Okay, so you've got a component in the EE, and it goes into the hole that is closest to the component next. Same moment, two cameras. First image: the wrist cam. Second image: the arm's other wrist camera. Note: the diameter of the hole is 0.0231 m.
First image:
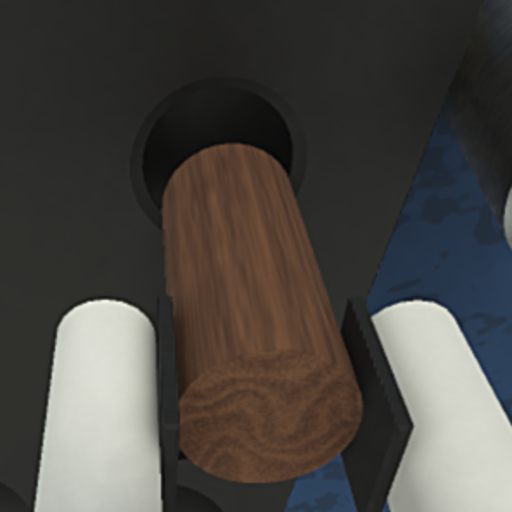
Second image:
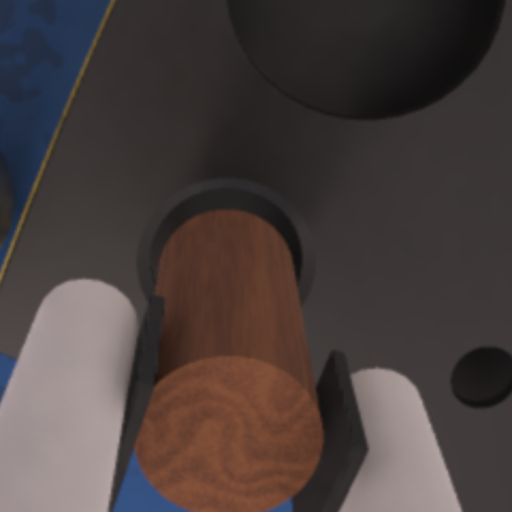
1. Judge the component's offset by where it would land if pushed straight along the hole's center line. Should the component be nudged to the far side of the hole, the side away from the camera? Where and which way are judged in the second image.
Yes
